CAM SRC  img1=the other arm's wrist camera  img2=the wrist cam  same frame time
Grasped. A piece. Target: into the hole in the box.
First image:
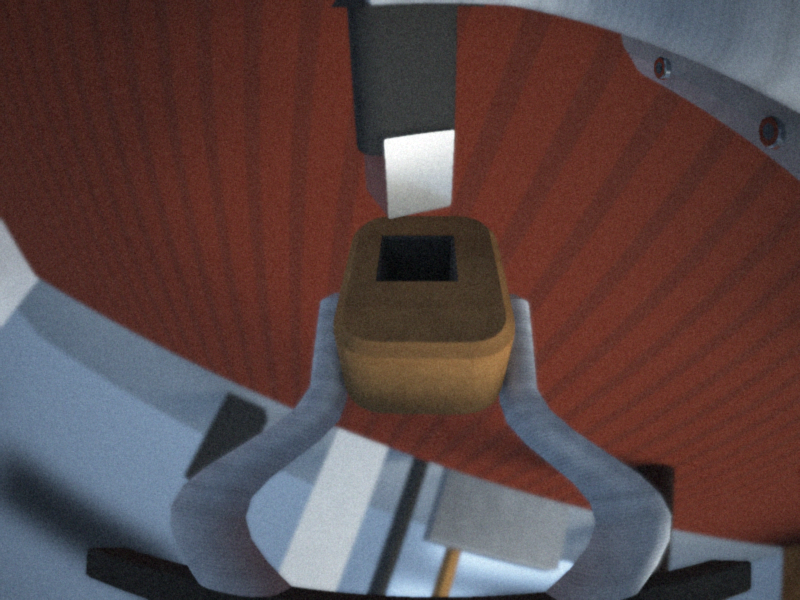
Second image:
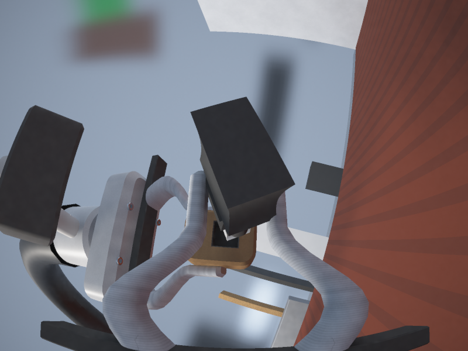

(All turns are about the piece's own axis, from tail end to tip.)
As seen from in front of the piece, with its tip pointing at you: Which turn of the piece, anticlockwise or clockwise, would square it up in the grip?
Anticlockwise
